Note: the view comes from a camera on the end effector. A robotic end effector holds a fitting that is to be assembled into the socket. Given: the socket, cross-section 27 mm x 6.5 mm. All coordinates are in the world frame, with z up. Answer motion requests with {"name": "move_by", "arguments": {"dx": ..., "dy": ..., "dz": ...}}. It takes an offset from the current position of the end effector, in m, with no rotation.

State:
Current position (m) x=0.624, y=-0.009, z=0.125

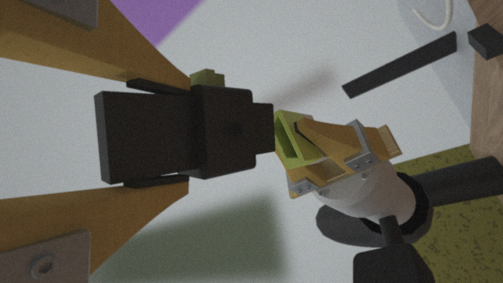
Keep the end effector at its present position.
{"name": "move_by", "arguments": {"dx": 0.000, "dy": 0.000, "dz": 0.000}}
